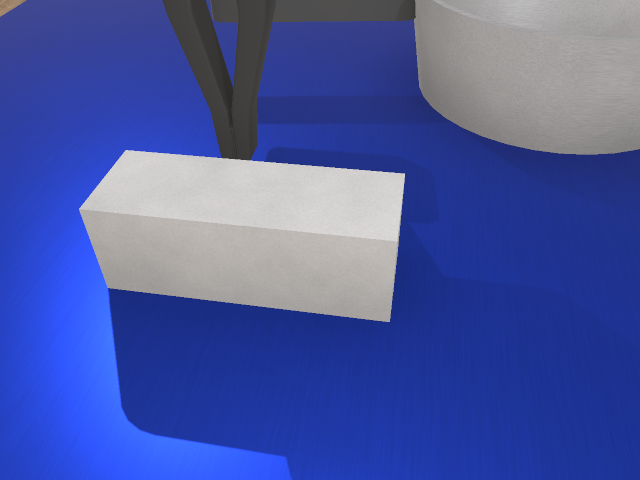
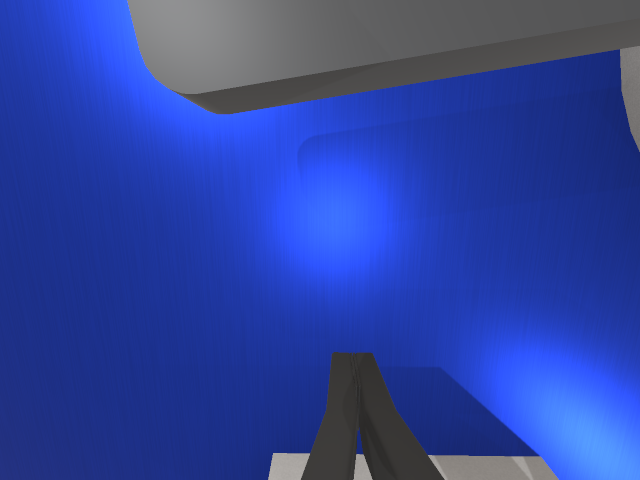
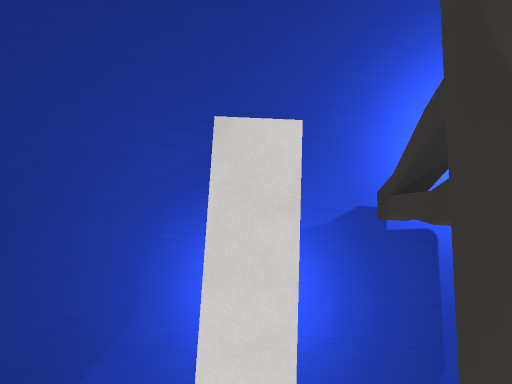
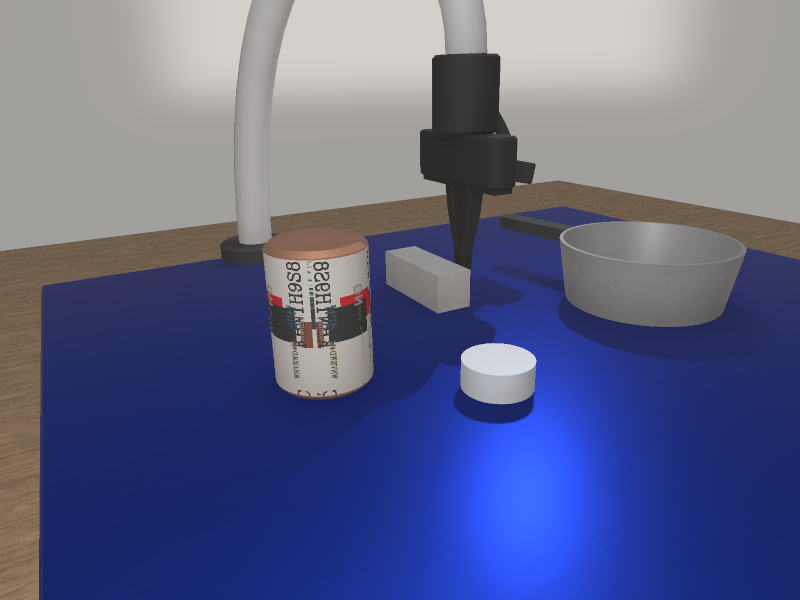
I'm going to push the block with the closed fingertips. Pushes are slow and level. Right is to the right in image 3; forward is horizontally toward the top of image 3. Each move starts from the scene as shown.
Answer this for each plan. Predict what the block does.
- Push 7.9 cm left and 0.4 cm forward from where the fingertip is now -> It slides, and turns counterclockwise by about 40° (seen from above).
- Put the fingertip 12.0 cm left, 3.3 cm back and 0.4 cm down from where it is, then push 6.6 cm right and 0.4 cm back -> It slides, and turns counterclockwise by about 30° (seen from above).
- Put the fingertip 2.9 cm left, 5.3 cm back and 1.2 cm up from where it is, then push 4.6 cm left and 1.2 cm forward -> It slides, and turns clockwise by about 30° (seen from above).
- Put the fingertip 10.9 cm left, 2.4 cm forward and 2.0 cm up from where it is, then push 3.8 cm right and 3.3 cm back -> It slides, and turns clockwise by about 10° (seen from above).
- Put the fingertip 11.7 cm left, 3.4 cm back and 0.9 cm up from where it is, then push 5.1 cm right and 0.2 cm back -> It slides, and turns counterclockwise by about 20° (seen from above).
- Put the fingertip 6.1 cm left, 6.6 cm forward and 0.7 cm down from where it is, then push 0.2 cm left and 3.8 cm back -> It slides along with almost no turn.
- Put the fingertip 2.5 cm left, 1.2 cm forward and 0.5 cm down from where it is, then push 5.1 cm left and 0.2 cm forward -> It slides, and turns counterclockwise by about 35° (seen from above).
